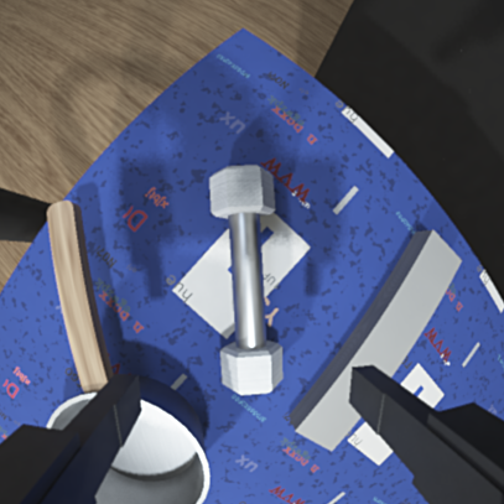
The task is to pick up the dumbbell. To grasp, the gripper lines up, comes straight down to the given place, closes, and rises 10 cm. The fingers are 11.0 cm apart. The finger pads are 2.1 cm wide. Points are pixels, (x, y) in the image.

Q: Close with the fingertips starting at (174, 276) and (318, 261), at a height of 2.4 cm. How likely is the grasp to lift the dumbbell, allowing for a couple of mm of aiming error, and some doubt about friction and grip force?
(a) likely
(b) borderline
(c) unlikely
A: b
